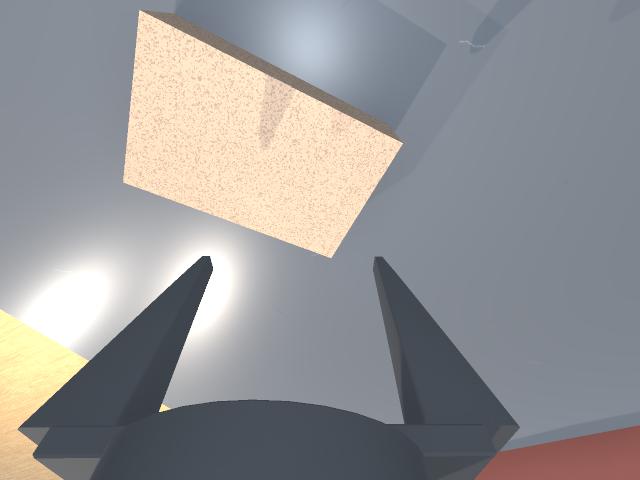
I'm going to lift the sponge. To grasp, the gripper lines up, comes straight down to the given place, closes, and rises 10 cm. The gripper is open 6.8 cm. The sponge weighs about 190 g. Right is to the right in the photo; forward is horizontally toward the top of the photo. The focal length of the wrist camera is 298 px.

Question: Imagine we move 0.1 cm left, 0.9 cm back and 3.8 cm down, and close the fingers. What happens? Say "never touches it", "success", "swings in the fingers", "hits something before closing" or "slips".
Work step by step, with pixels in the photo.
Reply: Open fingertips: [233, 229] and [358, 230]
Their height above the table: 2.7 cm
Way in: clear.
The fingers overlap it by 0.4 cm from their tips.
They meet a corner or a slope.
That's too steep for friction to hold.
Answer: slips

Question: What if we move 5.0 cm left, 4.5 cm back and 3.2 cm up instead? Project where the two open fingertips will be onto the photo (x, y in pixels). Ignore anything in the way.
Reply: [93, 394] and [256, 393]

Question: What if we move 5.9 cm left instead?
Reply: [69, 262] and [232, 262]
